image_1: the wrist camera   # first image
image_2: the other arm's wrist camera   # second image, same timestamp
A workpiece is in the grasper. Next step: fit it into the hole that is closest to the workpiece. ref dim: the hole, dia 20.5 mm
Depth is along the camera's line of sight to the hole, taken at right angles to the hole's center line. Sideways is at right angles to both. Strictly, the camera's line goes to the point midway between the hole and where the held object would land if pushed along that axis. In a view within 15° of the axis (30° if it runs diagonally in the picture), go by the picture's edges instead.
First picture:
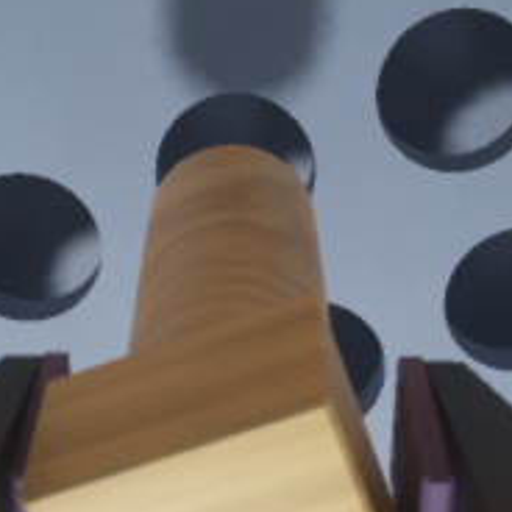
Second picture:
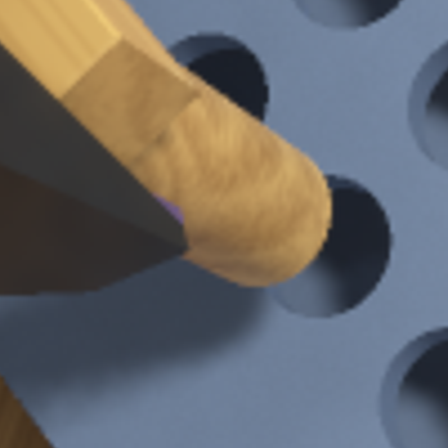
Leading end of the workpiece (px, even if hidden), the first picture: x=231, y=223
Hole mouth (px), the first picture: x=235, y=172
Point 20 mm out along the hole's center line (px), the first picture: x=234, y=225
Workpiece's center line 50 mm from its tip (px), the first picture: x=230, y=413
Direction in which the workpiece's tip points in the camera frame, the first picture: [0.02, -0.47, 0.88]
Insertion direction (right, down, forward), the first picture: [0.02, -0.48, 0.88]
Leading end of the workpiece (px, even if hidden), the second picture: x=266, y=217
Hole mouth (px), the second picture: x=322, y=246
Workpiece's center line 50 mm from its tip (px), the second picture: x=96, y=113
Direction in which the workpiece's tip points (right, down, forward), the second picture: [0.34, 0.12, 0.93]
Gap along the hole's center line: 21 mm
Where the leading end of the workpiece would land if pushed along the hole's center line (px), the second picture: x=320, y=249
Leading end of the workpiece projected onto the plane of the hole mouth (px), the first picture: x=233, y=169

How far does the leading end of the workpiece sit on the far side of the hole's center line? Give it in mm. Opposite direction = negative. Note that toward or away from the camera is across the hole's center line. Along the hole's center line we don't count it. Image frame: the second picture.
0

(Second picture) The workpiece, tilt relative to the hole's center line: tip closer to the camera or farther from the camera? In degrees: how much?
Closer, 0.2°

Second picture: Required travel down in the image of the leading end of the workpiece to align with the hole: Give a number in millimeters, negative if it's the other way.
-1
